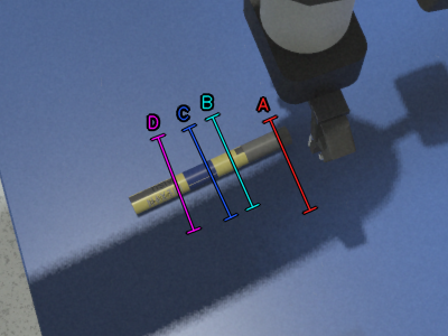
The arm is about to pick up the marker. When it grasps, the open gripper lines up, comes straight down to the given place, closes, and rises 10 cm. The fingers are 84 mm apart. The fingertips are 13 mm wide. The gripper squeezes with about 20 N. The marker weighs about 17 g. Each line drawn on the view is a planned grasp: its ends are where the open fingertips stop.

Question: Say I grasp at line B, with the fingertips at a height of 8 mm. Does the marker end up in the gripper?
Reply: Yes.
